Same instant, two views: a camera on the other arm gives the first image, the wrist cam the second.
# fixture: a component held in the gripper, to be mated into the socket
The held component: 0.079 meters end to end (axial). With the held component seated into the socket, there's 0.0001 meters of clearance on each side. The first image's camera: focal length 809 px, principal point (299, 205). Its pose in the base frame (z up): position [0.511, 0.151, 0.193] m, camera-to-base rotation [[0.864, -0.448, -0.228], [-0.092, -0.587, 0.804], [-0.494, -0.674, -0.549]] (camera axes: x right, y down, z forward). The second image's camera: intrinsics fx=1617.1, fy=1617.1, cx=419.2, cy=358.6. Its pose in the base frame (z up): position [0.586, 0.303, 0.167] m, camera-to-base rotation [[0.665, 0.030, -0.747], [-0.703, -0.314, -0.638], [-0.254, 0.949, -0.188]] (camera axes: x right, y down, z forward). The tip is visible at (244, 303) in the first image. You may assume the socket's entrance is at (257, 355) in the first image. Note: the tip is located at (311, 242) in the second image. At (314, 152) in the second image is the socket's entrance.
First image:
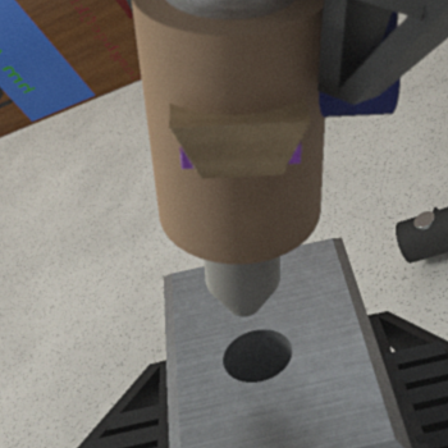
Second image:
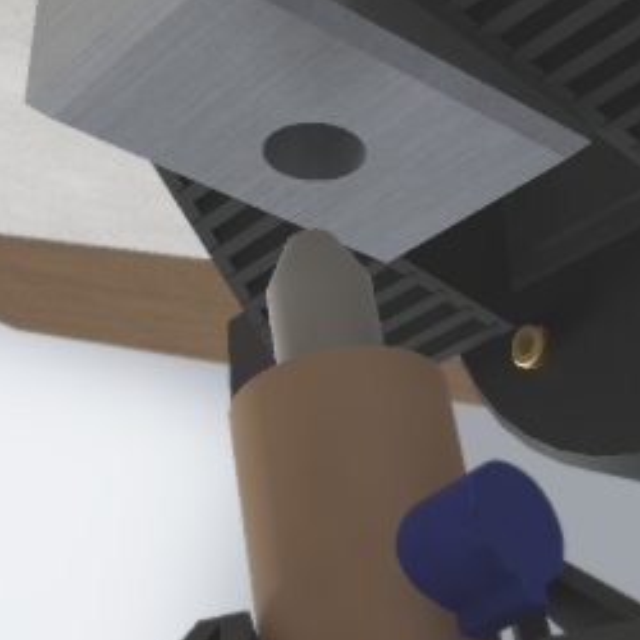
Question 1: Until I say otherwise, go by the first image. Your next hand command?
Tilt the component's tail end 8° left and 6° to the far side, pivoting on its tip. Then guide it straight in.
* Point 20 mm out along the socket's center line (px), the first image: (226, 236)
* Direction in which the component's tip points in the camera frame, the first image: [-0.02, 0.76, 0.65]
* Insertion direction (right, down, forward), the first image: [0.15, 0.79, 0.59]
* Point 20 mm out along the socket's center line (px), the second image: (308, 356)
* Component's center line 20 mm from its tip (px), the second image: (346, 450)
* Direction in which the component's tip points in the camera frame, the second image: [-0.17, -0.86, 0.49]
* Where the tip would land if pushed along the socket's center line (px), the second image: (313, 152)
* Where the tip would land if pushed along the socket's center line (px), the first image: (257, 354)
